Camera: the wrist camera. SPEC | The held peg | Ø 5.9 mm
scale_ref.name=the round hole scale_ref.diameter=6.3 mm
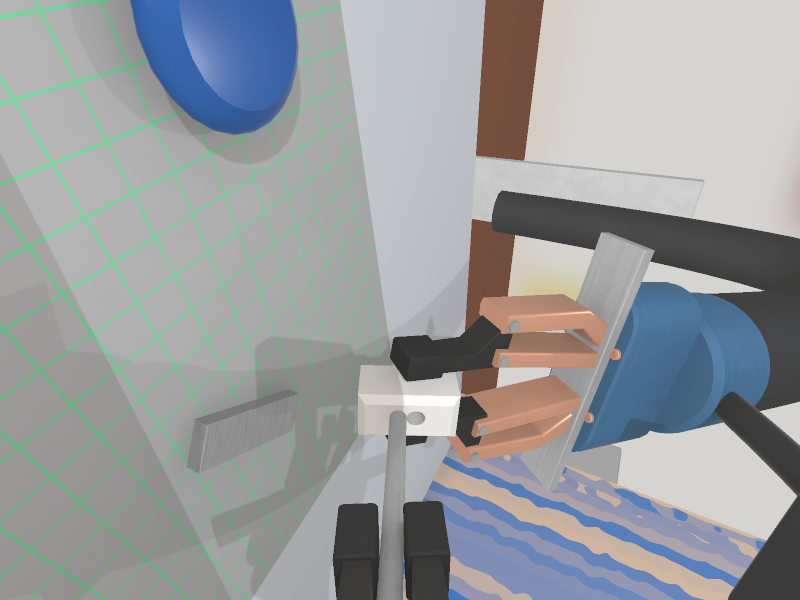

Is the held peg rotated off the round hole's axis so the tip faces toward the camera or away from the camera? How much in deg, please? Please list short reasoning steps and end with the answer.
Tip at [398, 416]
50 mm back along its center line: [391, 554]
If it were straight, that would be at [401, 556]
The difference has a component of 2.1 px toward the camera
At about 2.59 px/mm, that's 2.1 / 2.59 = 0.8 mm
Its back end leans asin(0.8 / 50) = 1° that way, so its tip points away from the camera
Final answer: Away, 1°
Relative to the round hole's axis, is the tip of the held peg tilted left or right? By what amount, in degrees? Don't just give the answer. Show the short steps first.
Tip at [398, 416]
50 mm back along its center line: [391, 554]
If it were straight, that would be at [401, 556]
The difference has a component of 9.8 px left
At about 4.08 px/mm, that's 9.8 / 4.08 = 2.4 mm
Its back end leans asin(2.4 / 50) = 3° that way, so its tip points right
Final answer: Right, 3°
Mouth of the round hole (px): [415, 419]
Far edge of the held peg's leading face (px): [398, 421]
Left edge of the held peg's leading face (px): [390, 416]
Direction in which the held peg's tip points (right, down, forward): [0.03, -0.43, 0.90]
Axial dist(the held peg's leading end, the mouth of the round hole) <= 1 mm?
Yes
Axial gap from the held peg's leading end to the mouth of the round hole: 0.3 mm
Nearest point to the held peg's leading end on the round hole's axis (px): [415, 419]
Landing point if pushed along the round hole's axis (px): [398, 415]
